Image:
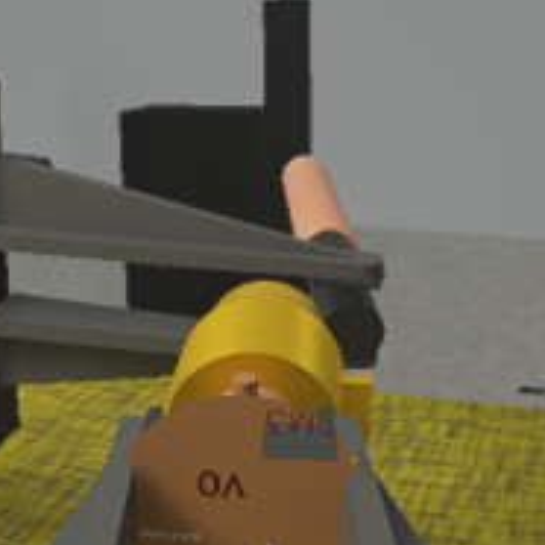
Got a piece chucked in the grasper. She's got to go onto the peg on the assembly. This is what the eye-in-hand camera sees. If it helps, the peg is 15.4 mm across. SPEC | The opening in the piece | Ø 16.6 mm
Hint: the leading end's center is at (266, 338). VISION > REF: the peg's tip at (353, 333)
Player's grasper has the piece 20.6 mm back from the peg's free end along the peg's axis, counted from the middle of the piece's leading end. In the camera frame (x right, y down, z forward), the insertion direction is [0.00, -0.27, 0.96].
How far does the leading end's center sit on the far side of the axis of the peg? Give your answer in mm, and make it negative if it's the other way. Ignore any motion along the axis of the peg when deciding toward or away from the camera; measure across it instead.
-11.5
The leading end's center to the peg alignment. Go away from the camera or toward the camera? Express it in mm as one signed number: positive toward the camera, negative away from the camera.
-11.5
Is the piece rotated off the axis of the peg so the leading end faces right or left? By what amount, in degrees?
4 degrees right
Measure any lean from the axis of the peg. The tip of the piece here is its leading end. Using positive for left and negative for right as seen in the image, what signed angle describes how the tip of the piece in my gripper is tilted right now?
-4°
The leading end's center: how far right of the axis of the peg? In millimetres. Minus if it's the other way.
-19.4
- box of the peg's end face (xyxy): [321, 303, 384, 362]
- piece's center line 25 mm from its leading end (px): (259, 387)
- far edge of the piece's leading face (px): (277, 391)
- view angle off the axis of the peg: 23 degrees
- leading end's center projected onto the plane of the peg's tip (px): (264, 304)
